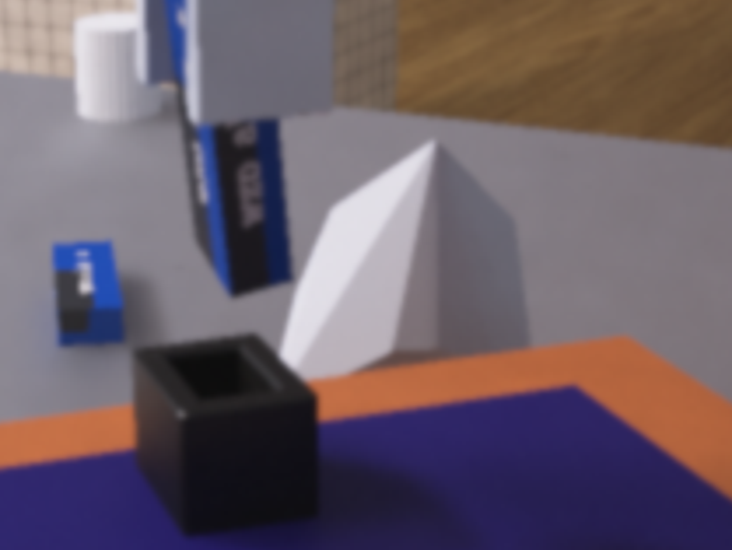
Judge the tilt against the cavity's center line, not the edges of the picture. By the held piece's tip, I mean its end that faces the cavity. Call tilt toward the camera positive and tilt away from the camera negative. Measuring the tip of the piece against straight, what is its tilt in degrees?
-17°

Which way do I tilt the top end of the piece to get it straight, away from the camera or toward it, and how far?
Away from the camera, 17 degrees

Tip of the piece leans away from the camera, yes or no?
Yes

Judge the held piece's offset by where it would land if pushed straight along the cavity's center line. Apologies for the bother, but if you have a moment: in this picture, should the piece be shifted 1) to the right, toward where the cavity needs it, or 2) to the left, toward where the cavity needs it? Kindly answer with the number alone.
2

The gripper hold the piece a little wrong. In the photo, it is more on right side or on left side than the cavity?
Right side

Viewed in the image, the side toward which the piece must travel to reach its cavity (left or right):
Left

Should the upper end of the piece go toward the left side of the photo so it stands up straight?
No
